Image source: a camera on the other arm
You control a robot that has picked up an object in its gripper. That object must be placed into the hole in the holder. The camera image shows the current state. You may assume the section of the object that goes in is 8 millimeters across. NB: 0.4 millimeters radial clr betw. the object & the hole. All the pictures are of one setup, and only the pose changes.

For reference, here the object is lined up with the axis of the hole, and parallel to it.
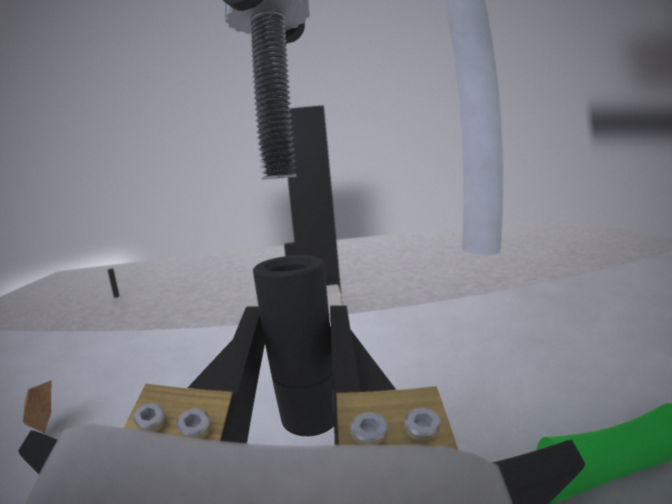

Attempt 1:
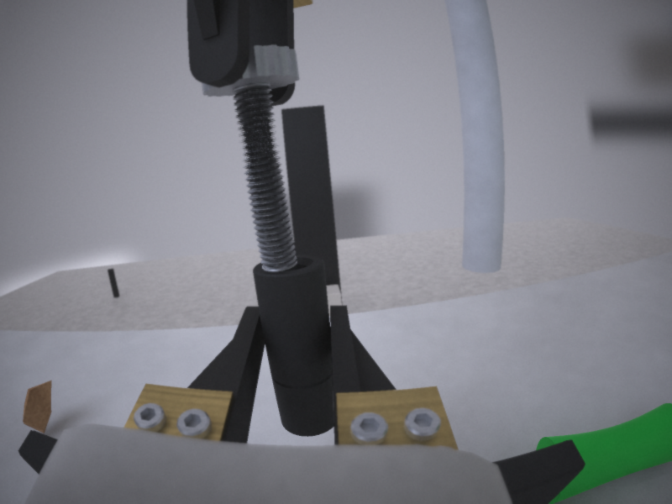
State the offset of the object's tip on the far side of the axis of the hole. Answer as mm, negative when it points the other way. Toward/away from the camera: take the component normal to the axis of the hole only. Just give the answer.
-3
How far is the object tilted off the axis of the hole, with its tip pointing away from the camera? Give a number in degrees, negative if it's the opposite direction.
+6.6
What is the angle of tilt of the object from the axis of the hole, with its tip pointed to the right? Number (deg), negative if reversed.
+3.3
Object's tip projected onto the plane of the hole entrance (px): (280, 268)

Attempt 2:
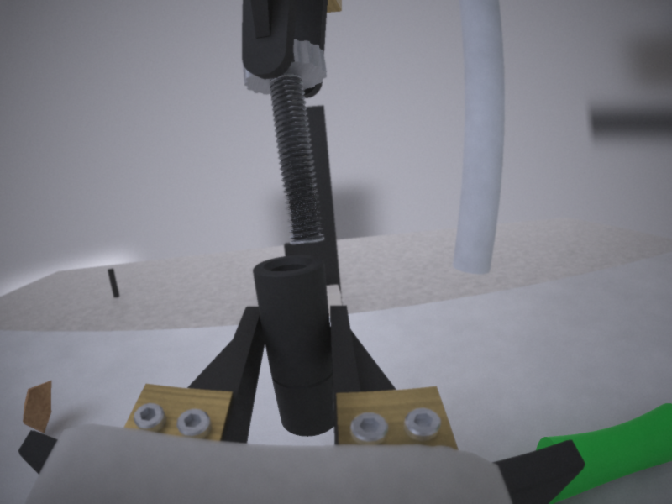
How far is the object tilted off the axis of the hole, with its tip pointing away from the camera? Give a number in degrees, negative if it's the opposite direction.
-6.5
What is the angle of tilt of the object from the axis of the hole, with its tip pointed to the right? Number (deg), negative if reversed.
+2.4
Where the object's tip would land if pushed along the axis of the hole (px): (309, 261)

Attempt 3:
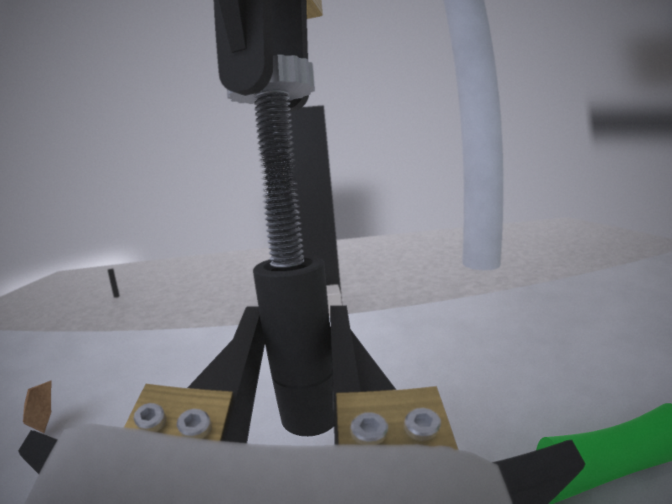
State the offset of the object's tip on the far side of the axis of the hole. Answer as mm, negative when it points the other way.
0
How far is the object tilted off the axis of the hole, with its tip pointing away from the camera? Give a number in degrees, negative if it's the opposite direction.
0.0
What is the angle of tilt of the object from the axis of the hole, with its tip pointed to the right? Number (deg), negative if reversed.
0.0
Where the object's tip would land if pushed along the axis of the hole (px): (287, 263)

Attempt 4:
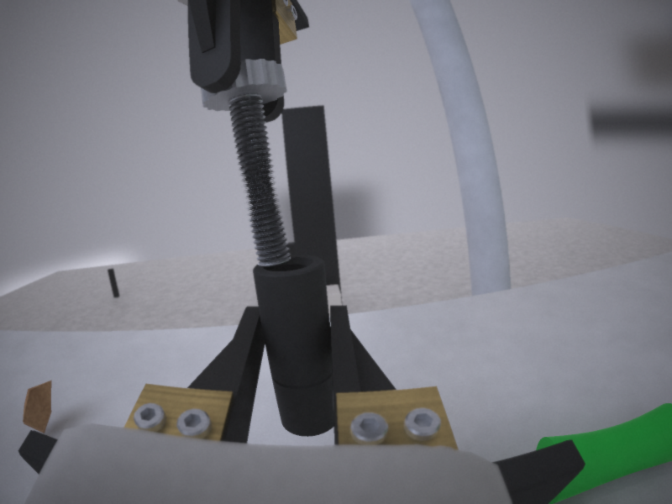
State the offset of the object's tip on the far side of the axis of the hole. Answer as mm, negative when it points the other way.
+1
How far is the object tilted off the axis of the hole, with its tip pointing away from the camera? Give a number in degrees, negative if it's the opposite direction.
-2.0
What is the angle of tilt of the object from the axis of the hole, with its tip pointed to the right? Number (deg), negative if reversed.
+4.7
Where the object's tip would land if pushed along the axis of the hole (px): (275, 263)

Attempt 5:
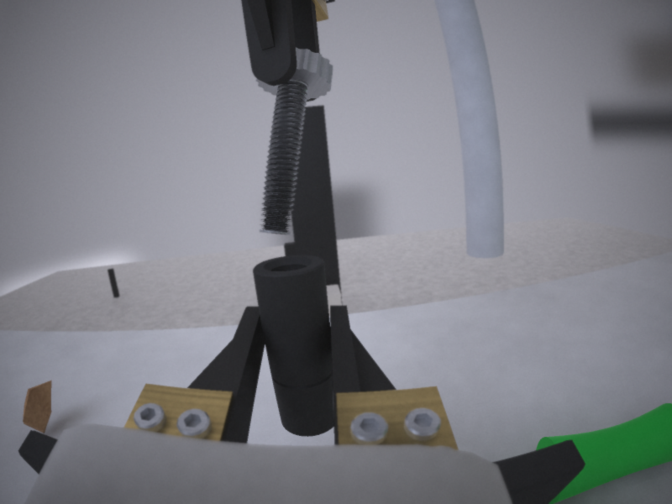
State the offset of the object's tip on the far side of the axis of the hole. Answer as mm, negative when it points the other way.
+5
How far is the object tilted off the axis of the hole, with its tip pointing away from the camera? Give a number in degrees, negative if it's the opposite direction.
-9.5
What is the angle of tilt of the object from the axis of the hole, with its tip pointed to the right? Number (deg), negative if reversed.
-12.1
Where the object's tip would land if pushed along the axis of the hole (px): (278, 259)

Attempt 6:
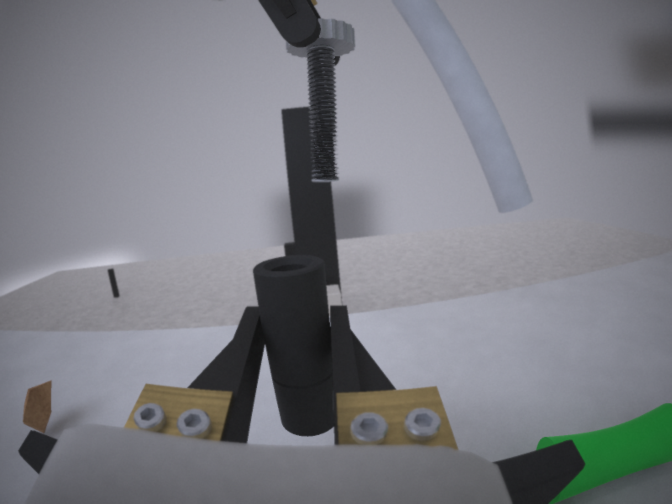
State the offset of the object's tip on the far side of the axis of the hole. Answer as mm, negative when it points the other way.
+21
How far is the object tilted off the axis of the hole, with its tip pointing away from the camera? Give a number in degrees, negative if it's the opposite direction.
+3.1
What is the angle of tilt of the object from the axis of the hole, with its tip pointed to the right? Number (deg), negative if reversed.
-2.3
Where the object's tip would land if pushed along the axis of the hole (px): (330, 241)

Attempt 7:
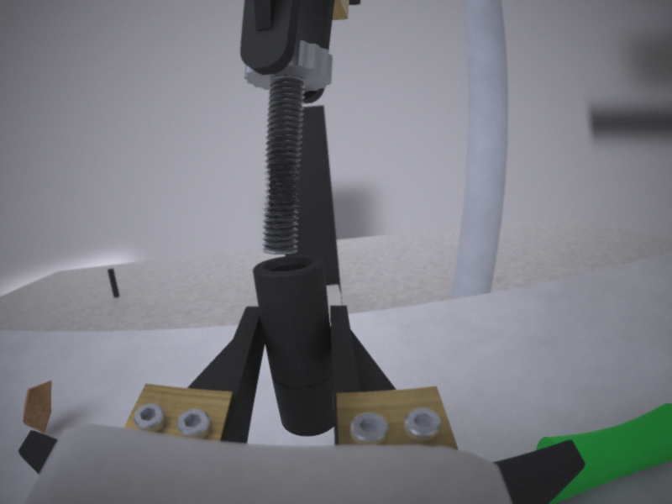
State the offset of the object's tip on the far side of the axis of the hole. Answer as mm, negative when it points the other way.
-1
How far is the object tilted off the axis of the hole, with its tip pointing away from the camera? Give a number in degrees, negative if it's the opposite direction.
-2.2
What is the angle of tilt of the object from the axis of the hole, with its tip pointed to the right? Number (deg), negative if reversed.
-7.9
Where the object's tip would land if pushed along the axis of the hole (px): (281, 266)
